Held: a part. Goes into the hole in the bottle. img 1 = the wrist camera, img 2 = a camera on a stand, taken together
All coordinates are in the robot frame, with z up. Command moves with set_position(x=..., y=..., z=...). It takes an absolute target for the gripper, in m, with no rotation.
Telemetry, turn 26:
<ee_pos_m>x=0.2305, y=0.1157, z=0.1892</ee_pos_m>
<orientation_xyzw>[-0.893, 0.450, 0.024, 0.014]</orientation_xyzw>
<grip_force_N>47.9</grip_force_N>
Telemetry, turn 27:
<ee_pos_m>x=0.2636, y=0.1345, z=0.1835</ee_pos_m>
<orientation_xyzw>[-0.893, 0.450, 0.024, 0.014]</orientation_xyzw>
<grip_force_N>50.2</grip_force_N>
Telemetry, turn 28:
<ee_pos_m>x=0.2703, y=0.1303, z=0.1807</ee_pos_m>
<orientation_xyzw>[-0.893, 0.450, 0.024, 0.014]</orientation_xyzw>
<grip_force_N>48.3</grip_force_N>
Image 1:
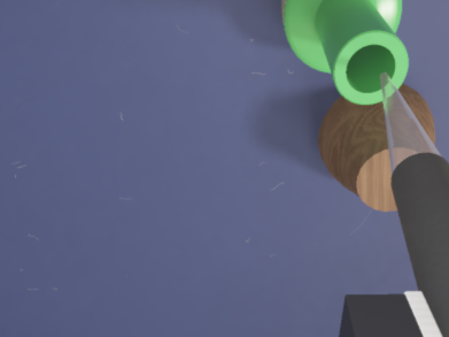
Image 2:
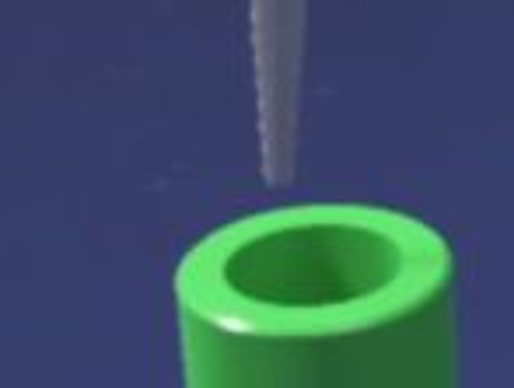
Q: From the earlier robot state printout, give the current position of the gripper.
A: x=0.2703, y=0.1303, z=0.1807

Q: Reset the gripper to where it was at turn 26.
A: set_position(x=0.2305, y=0.1157, z=0.1892)

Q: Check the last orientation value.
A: [-0.893, 0.450, 0.024, 0.014]

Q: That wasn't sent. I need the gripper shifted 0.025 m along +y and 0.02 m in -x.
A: set_position(x=0.2503, y=0.1553, z=0.1807)
